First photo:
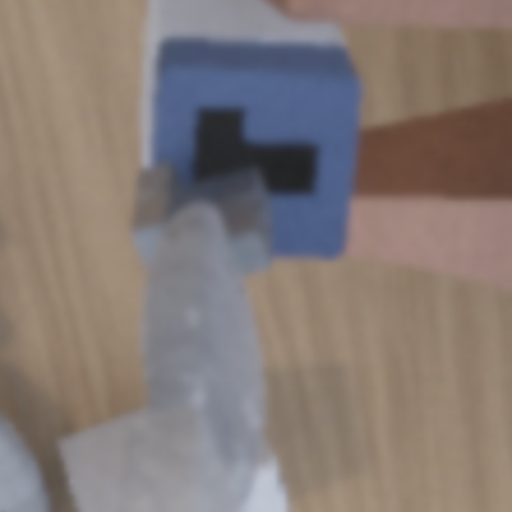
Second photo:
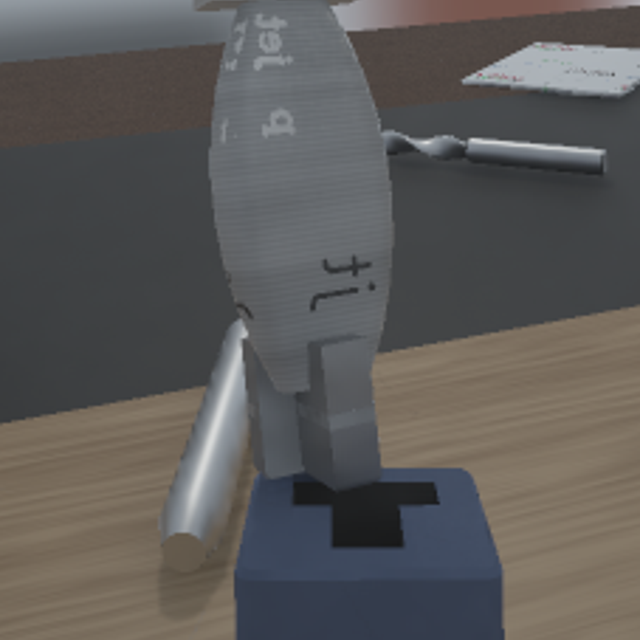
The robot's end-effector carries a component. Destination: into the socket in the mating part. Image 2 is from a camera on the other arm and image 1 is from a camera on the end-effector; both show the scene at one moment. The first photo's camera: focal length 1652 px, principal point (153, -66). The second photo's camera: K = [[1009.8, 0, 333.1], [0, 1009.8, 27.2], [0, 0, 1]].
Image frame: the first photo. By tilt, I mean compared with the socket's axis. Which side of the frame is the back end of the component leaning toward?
Left
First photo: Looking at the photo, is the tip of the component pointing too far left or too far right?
It's pointing too far right.
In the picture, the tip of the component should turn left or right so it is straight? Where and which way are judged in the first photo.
left
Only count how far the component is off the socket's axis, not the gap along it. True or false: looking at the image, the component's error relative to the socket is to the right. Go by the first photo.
False
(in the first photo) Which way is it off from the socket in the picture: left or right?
Left
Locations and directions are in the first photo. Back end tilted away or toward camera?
away
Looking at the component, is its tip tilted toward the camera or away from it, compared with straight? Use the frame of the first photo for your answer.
toward
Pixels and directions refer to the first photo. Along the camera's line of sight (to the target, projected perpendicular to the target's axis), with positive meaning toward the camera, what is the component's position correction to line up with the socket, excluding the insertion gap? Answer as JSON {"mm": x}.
{"mm": 1.1}
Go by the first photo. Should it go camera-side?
Yes.
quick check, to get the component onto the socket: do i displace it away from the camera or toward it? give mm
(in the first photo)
toward the camera, 1.1 mm
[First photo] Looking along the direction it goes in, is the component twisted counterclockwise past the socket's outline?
Yes.
